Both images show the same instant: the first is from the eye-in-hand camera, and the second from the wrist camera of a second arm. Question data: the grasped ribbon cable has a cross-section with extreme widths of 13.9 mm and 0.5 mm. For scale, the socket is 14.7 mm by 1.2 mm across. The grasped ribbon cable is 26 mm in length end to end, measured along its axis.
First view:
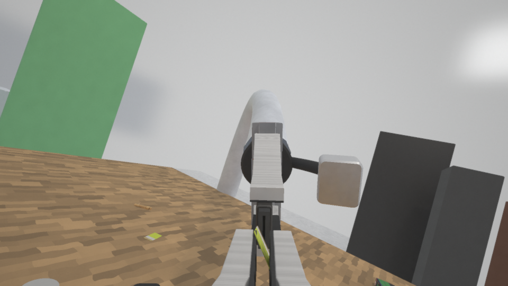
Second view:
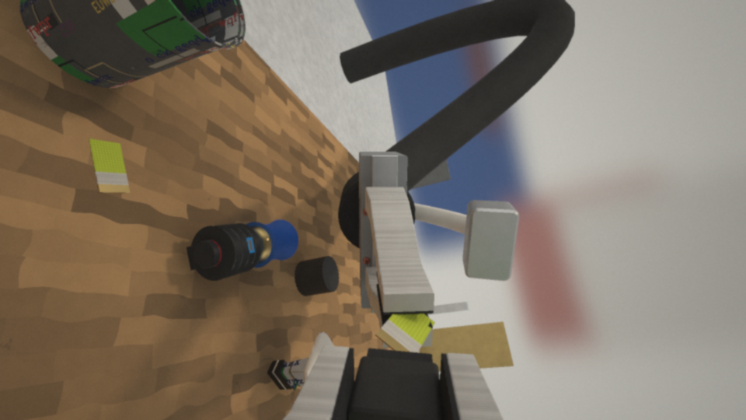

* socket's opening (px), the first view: [263, 230]
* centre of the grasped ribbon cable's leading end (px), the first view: [263, 239]
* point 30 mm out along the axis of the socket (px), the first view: [262, 268]
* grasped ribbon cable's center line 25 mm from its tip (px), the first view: [262, 249]
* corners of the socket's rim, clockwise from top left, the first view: [262, 216], [265, 216], [264, 244], [262, 244]
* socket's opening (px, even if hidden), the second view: [399, 359]
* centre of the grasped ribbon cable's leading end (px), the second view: [392, 349]
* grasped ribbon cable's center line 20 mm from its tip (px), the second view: [414, 318]
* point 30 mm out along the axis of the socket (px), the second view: [404, 308]
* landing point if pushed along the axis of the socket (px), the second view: [391, 358]
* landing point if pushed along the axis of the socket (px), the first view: [263, 235]

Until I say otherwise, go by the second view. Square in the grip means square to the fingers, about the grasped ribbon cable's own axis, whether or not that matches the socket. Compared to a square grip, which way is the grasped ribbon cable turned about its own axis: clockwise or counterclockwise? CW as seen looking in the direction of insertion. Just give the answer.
counterclockwise

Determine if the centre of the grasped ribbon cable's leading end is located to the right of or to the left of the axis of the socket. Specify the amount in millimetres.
left, 2.4 mm

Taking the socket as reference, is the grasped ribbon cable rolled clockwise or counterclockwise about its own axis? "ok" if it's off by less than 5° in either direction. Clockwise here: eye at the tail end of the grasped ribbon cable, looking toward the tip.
counterclockwise
